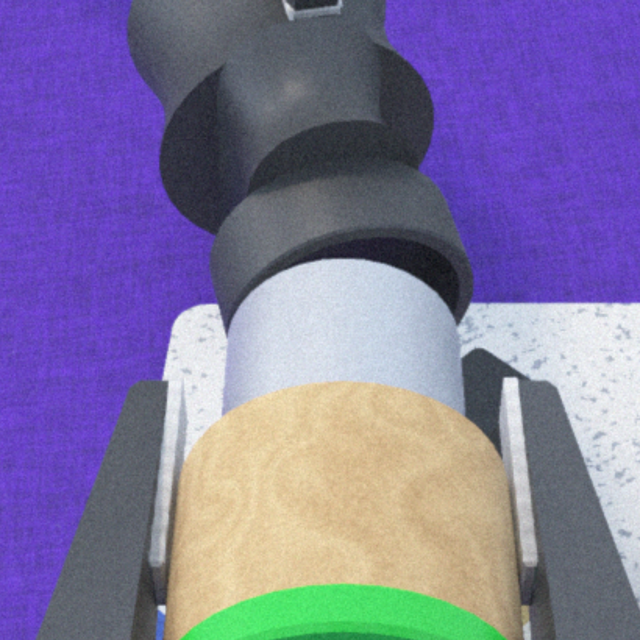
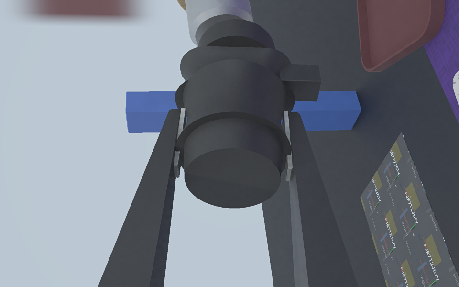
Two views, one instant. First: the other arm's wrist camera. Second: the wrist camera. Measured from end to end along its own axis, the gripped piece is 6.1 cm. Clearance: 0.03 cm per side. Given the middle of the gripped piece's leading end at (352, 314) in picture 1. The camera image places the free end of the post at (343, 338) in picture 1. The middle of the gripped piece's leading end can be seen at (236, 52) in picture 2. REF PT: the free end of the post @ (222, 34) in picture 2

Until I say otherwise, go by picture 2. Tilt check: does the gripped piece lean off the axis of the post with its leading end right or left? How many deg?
Right, 8 deg
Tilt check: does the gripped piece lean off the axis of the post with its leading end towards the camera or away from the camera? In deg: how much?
Away, 16 deg
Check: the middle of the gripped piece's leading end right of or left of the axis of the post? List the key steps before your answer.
Leading end at (236, 52), post at (222, 34)
Gap along the axis ≈ 8.5 mm
Pushed straight on, it lands at (232, 35)
Its miss has a component of 9.8 px right
Scale that way ≈ 2.62 px/mm
Offset = 9.8 / 2.62 = 3.7 mm
Answer: Right
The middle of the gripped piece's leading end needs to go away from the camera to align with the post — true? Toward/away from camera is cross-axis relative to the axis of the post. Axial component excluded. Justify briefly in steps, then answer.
Picture 2: leading end at (236, 52), post at (222, 34)
Picture 1: leading end at (352, 314), post at (343, 338)
Let g be the gap along the axis, d the offset away from picture 2's camera, and s the offset to the right in picture 2
s ≈ 3.8 mm
In picture 2 it looks 7.4 mm out along the axis: 0.75 g + 0.66 d - 0.01 s = 7.4
In picture 1 it looks 1.0 mm across the axis (right is positive): 0.99 d - 0.17 s = 1.0
Solving: g = 8.5 mm, d = 1.7 mm
Answer: No
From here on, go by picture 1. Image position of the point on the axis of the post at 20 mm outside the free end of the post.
(343, 224)
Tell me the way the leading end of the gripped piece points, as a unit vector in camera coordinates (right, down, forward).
[0.24, 0.81, -0.53]
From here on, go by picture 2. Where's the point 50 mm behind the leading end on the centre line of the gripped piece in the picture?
(233, 152)
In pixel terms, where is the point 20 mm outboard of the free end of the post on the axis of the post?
(230, 76)
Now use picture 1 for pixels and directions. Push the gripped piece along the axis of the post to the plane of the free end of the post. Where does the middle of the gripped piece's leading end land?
(352, 365)
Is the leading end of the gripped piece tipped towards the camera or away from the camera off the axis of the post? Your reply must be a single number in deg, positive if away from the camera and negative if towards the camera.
+11
